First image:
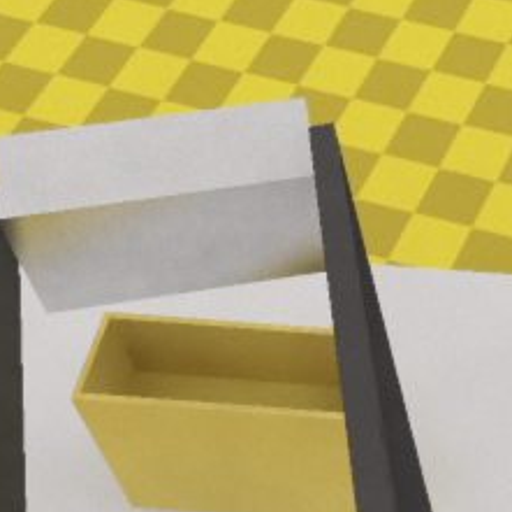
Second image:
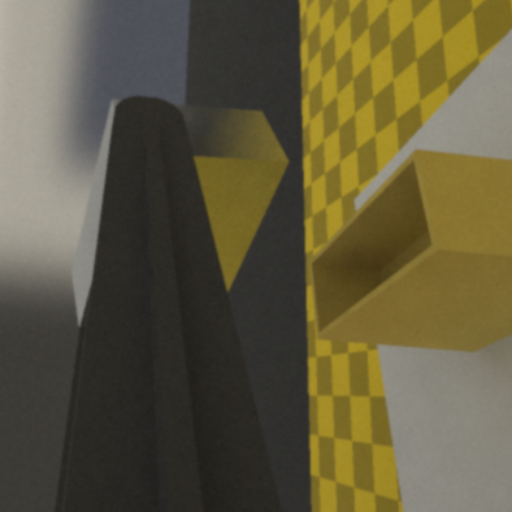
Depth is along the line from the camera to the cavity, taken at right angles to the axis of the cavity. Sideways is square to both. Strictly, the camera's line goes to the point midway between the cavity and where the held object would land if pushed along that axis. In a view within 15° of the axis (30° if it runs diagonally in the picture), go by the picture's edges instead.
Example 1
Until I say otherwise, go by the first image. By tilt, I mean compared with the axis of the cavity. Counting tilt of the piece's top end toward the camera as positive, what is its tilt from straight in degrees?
10°
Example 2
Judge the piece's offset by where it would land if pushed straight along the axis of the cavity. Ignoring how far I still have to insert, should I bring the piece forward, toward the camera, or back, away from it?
I should bring it forward.
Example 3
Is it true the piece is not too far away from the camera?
No
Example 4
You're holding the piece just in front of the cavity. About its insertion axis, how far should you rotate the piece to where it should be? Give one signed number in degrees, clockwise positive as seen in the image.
+19°
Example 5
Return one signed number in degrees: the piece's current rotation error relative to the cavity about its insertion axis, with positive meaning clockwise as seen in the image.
-19
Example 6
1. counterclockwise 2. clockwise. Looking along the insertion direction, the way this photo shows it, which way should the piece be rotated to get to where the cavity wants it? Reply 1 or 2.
2
